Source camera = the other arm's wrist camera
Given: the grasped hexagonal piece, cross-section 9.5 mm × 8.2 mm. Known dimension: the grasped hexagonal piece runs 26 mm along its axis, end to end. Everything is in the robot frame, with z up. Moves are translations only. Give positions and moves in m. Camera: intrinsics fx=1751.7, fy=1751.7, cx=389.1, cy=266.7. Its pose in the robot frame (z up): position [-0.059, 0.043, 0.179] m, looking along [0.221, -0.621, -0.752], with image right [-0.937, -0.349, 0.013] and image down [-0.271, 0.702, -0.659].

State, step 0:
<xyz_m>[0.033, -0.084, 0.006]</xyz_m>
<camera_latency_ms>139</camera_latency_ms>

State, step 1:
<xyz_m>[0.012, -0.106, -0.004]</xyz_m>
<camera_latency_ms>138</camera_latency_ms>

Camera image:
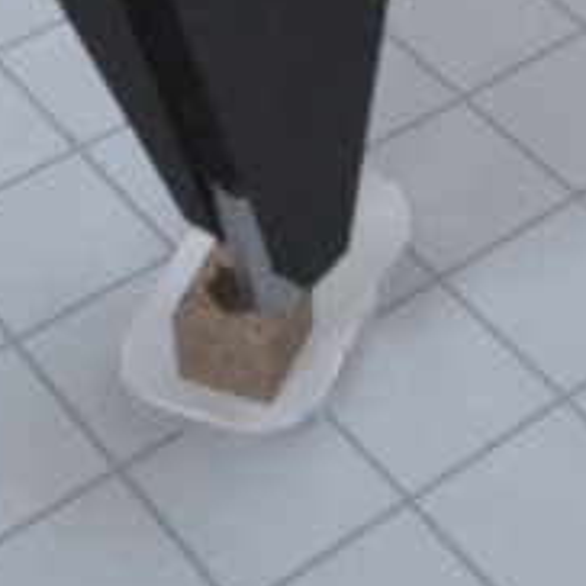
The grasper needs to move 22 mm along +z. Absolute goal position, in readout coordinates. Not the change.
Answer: [0.012, -0.106, 0.018]

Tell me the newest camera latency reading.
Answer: 138 ms

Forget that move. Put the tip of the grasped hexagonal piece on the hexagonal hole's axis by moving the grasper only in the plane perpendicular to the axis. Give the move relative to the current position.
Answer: [0.006, -0.001, 0.000]
